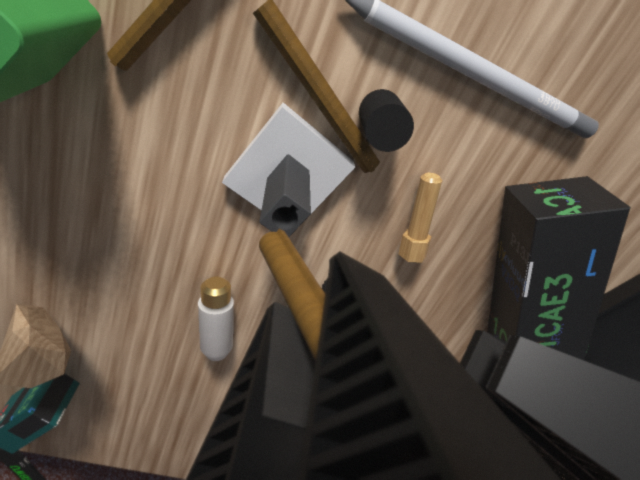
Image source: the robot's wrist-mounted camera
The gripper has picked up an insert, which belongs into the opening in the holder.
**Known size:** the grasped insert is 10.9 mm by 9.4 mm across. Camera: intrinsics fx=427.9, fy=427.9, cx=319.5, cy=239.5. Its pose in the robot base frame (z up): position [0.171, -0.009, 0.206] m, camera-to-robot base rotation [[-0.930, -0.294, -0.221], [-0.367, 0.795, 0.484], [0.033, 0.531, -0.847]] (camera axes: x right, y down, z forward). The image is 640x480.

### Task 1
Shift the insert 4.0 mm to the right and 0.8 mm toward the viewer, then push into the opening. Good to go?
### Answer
Not yet. Swing the insert's rear end 18.2° to the left and 5.4° away from the viewer, pivoting on its tip. Then make that move, and guide it straight in.

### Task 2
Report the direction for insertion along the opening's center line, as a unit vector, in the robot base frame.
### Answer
[0.00, 0.00, -1.00]

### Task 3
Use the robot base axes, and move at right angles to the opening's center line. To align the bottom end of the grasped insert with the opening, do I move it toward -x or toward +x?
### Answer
-x

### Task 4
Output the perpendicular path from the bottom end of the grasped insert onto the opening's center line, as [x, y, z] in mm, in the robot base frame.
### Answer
[-3.7, -1.8, 0.0]

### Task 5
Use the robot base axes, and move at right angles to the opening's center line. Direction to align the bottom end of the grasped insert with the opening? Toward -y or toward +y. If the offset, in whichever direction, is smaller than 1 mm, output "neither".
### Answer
-y
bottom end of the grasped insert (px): (271, 243)
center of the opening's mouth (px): (285, 218)
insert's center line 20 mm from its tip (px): (288, 272)
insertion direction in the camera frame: [-0.03, -0.53, 0.85]
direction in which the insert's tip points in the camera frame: [-0.35, -0.46, 0.82]
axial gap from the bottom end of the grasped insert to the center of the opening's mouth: 17.9 mm
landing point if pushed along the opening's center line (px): (274, 219)
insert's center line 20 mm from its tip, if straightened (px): (267, 277)
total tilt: 19.0°
